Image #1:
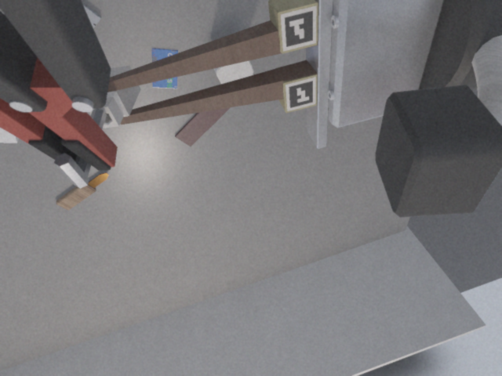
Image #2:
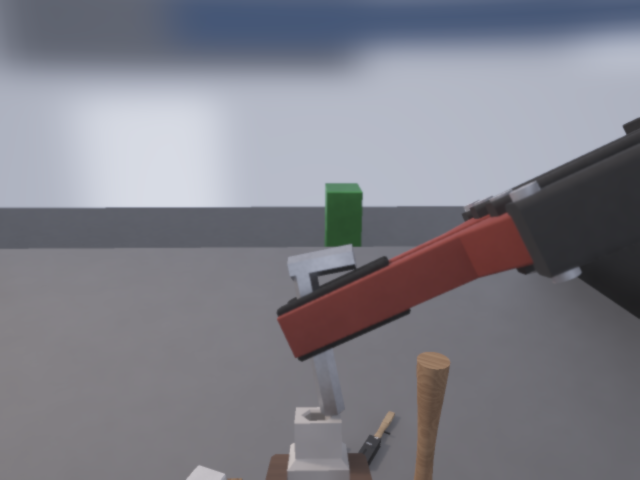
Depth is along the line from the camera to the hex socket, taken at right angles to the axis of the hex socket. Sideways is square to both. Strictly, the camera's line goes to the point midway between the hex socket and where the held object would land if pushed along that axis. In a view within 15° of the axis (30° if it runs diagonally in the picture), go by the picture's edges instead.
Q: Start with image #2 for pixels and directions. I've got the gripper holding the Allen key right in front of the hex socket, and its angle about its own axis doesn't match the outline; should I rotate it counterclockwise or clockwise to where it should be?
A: Rotate it 8° counterclockwise.
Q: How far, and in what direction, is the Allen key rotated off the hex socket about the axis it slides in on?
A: 8 degrees clockwise
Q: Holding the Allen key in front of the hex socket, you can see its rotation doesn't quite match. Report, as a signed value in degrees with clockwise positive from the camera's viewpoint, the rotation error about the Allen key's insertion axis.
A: +8 degrees
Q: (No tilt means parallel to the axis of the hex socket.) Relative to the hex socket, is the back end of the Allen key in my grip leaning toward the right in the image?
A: No
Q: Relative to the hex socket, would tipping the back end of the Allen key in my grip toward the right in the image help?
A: Yes
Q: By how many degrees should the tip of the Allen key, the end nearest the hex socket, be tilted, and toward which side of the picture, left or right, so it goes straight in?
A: 11° to the left
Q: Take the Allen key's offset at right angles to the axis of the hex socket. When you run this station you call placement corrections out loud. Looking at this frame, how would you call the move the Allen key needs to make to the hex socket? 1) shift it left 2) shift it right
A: 1
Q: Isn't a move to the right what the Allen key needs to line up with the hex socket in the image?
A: No
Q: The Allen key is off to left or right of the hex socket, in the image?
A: Right
